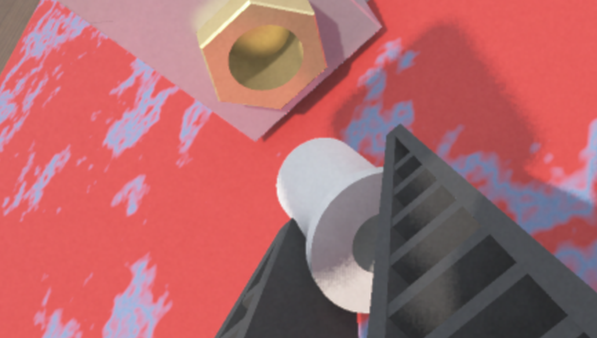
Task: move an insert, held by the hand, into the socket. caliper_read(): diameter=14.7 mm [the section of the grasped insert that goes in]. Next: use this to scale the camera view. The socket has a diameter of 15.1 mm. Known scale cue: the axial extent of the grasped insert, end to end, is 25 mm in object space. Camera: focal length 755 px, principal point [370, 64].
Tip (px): [320, 181]
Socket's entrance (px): [266, 58]
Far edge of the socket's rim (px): [277, 87]
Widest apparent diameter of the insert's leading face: 91 px
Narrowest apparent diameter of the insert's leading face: 80 px
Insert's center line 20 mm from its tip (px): [366, 227]
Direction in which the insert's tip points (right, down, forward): [-0.38, -0.18, 0.91]
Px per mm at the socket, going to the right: 5.1
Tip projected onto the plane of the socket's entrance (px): [277, 69]

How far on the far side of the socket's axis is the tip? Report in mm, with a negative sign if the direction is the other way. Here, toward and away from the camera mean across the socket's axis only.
+3.2

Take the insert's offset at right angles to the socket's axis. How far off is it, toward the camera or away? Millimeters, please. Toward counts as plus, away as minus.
-3.2 mm

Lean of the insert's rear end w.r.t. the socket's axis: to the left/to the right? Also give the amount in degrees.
Right, 10°

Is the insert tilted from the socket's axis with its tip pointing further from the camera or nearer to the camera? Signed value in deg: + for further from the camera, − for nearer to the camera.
+17

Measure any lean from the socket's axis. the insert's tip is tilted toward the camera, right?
no

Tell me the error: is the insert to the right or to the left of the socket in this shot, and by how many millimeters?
To the right, 1.4 millimeters

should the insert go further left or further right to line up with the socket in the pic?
further left
